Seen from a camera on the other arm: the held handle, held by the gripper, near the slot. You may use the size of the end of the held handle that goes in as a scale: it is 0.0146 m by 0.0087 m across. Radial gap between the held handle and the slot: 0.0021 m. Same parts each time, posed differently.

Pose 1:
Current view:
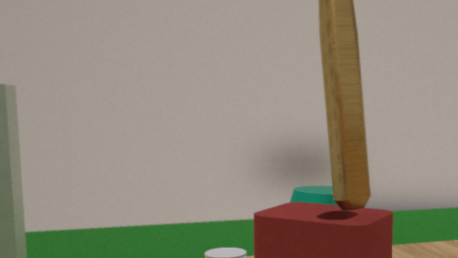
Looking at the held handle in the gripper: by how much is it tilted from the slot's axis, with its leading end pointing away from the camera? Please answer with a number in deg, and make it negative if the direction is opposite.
-2

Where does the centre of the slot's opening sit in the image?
(337, 215)

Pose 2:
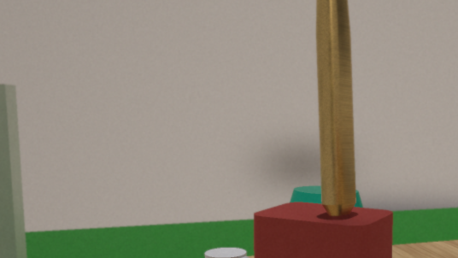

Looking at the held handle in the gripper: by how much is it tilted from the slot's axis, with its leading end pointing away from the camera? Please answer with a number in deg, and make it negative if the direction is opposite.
-6

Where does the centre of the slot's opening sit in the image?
(337, 215)

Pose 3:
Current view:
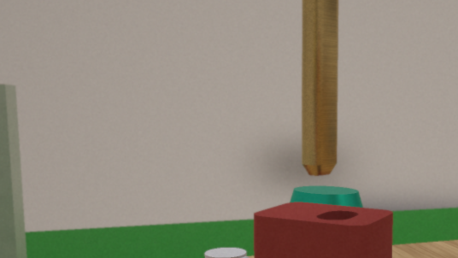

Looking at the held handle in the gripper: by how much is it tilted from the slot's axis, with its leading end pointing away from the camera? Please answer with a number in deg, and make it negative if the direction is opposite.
0

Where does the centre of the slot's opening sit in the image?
(337, 215)

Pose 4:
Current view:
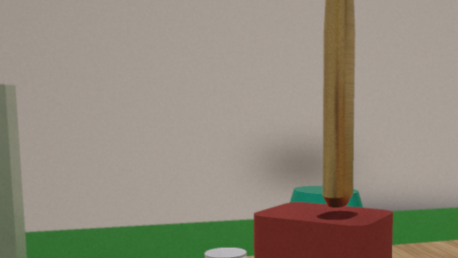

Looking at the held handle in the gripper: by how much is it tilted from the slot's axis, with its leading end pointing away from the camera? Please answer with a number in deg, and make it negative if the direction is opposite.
0

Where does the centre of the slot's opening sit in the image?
(337, 215)

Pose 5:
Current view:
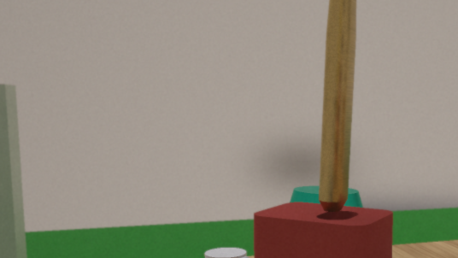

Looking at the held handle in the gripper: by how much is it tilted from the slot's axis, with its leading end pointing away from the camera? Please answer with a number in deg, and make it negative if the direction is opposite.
-1

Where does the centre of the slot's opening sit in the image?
(337, 215)

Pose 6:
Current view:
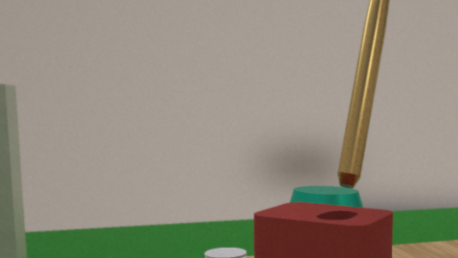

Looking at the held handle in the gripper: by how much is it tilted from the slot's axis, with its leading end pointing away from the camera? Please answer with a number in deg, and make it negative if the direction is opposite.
-16

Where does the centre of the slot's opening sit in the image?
(337, 215)

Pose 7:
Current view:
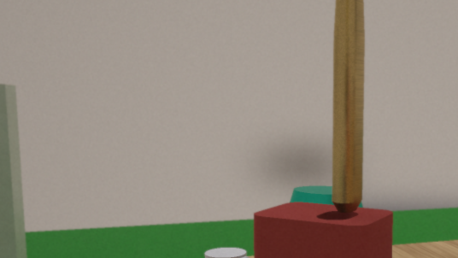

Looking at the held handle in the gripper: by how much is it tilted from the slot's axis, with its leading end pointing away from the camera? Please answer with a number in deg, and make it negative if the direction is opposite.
0

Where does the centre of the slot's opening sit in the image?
(337, 215)

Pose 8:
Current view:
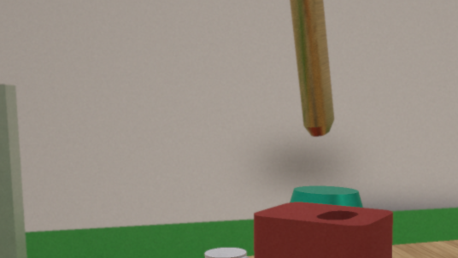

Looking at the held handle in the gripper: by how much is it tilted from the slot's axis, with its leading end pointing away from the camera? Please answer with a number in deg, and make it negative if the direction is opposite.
11

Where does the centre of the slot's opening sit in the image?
(337, 215)
